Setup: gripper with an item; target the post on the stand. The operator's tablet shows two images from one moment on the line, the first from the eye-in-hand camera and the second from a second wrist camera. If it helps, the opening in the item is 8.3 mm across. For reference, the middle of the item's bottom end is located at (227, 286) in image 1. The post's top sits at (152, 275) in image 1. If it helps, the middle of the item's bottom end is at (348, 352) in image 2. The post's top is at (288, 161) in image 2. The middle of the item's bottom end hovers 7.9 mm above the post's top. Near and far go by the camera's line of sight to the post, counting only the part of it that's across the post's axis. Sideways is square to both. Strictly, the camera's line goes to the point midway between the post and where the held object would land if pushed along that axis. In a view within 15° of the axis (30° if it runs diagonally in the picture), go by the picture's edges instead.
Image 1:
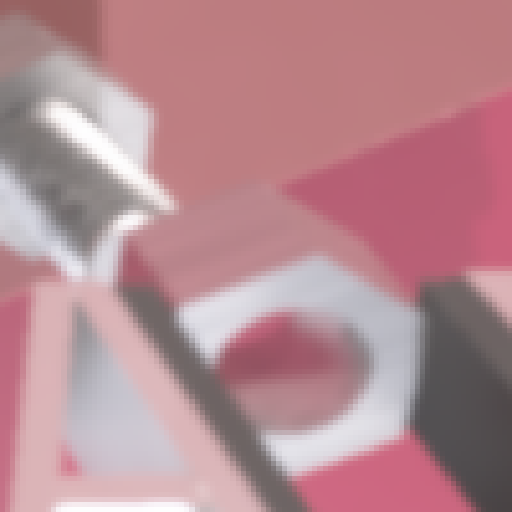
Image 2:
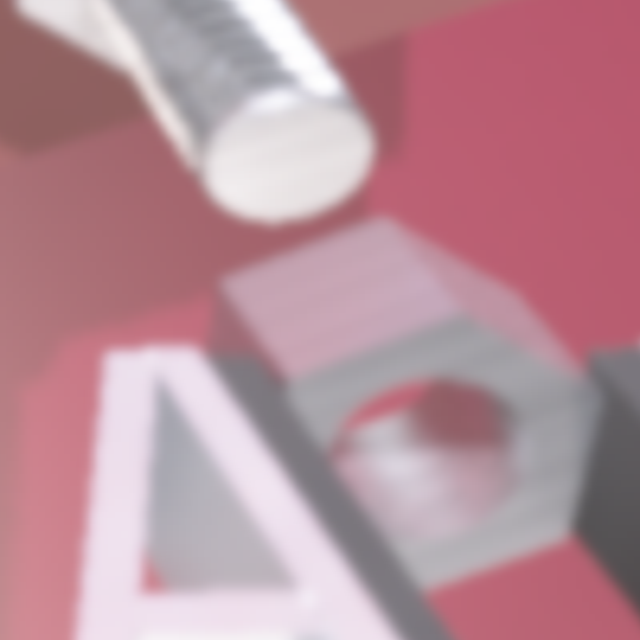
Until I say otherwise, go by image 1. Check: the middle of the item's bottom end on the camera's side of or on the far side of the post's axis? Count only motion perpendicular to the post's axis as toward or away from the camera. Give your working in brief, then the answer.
Image 1: leading end at (227, 286), post at (152, 275)
Image 2: leading end at (348, 352), post at (288, 161)
Let g be the gap along the axis, d the offset away from image 1's camera, and s the offset to the right in image 1
s ≈ 2.7 mm
In image 1 it looks 2.5 mm out along the axis: 0.61 g + 0.79 d - 0.01 s = 2.5
In image 2 it looks 8.0 mm out along the axis: 0.75 g - 0.66 d + 0.1 s = 8.0
Solving: g = 7.8 mm, d = -2.8 mm
=> Camera's side
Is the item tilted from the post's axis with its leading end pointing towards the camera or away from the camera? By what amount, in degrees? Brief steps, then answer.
If it were straight, the item would be seen about 38° from end-on
It's seen about 45° from end-on
Its back end leans 45 - 38 = 7° away from the camera, so its leading end points towards the camera
=> Towards, 7°
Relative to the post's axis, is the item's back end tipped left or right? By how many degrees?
Left, 6°
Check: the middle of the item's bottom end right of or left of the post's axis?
Right
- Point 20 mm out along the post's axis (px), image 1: (343, 486)
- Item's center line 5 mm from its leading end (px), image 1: (273, 349)
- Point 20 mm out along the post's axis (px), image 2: (514, 518)
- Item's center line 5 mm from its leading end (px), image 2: (406, 430)
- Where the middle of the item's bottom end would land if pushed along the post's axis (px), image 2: (269, 222)
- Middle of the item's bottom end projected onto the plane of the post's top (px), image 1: (158, 215)
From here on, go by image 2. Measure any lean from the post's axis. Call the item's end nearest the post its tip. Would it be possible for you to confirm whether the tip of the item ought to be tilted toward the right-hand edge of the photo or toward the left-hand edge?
It ought to be tilted toward the right-hand edge.
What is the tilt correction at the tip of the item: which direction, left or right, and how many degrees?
Right, 5°
